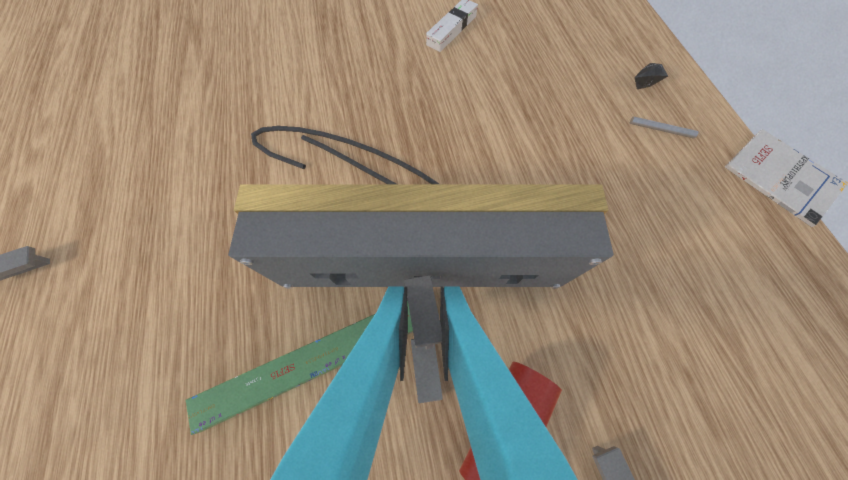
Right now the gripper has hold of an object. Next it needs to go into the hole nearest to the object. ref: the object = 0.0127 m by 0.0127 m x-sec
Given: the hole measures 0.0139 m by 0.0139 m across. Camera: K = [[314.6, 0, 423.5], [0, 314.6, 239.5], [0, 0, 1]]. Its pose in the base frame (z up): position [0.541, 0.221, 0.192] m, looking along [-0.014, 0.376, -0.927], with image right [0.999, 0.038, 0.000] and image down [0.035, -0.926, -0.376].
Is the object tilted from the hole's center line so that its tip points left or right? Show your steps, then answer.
Tip at [417, 281]
30 mm back along its center line: [429, 342]
If it were straight, that would be at [416, 345]
The difference has a component of 12.2 px right
At about 2.19 px/mm, that's 12.2 / 2.19 = 5.6 mm
Its rear end leans asin(5.6 / 30) = 11° that way, so its tip points left
Final answer: Left
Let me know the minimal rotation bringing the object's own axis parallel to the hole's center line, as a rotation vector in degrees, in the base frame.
[7, 0, -11]
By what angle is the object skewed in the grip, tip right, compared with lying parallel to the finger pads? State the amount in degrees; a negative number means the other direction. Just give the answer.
-11
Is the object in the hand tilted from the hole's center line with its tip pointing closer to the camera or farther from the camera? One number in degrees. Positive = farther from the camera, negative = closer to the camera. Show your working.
If it were straight, the object would be seen about 75° from end-on
It's seen about 68° from end-on
Its rear end leans 75 - 68 = 7° closer to the camera, so its tip points farther from the camera
Final answer: 7
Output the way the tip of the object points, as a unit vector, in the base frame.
[-0.22, 0.97, -0.13]
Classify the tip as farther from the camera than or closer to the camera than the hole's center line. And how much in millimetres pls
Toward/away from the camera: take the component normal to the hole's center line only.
Closer, 13.0 mm
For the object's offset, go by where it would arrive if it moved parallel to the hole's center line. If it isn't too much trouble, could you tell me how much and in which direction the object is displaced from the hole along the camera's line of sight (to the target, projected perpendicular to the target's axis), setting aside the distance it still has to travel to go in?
13.0 mm toward the camera
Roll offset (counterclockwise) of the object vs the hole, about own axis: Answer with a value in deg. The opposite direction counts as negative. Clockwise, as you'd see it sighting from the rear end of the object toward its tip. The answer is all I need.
0
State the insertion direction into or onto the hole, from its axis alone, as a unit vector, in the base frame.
[-0.04, 1.00, 0.00]
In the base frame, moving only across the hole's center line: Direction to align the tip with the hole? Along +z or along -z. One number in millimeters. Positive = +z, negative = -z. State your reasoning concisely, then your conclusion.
Move right ≈ 5.0 mm, along [1.00, 0.04, -0.01]
Move farther from the camera ≈ 13.0 mm, along [-0.01, 0.00, -1.00]
z: 5.0 × -0.01 + 13.0 × -1.0 = -13.0 mm
Final answer: -13.0
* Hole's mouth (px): [427, 279]
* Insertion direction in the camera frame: [0.00, -0.93, 0.38]
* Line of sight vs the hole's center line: 75°
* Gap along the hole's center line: 4.5 mm
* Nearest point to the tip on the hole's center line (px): [427, 287]
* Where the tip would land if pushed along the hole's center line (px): [417, 272]
